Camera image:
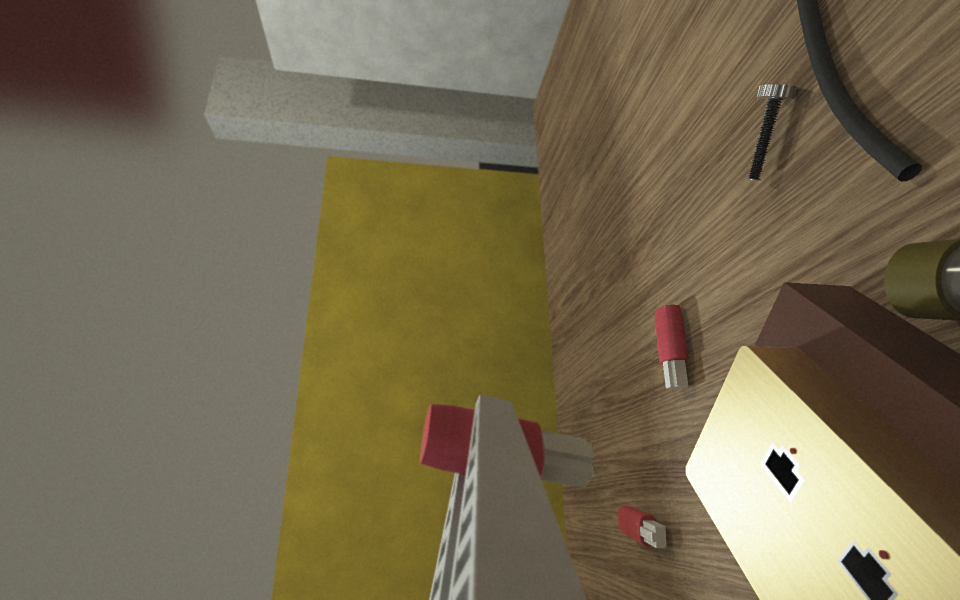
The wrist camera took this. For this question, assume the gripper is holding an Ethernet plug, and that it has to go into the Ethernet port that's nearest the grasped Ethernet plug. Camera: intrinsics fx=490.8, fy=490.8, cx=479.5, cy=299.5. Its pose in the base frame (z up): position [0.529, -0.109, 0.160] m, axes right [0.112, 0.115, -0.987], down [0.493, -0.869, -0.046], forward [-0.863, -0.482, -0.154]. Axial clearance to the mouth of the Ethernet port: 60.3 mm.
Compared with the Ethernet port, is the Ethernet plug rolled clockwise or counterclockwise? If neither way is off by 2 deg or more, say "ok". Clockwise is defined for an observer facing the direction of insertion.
clockwise
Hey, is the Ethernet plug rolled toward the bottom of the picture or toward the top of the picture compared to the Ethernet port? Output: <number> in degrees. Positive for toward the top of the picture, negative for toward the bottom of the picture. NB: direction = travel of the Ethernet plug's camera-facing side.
-6
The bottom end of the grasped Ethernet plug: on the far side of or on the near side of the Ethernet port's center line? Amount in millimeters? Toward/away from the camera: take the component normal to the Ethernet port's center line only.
1 mm to the far side
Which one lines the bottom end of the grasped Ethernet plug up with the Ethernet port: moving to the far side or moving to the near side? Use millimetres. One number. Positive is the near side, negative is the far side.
1
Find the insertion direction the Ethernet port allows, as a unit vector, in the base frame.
[0.00, 0.00, -1.00]
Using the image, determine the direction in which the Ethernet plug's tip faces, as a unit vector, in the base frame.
[0.09, -0.16, -0.98]
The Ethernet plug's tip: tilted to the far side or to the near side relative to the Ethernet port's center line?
far side
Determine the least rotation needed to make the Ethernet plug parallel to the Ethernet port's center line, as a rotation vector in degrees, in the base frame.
[9, 5, 0]
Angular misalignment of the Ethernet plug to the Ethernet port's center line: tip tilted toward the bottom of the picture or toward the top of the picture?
down
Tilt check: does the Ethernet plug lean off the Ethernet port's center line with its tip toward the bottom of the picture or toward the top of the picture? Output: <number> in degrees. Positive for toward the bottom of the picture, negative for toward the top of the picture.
10
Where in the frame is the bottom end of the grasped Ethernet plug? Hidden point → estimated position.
[586, 462]
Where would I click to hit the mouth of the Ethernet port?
[781, 471]
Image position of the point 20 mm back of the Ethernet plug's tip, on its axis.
[519, 450]
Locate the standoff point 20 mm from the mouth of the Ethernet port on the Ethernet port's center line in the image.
[720, 472]
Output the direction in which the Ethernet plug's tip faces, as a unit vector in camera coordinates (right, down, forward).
[0.96, 0.23, 0.15]
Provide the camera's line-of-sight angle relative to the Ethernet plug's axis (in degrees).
66
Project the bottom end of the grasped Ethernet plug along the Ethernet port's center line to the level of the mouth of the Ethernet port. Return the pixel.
[776, 461]
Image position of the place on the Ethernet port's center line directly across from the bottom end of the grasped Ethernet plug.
[588, 473]
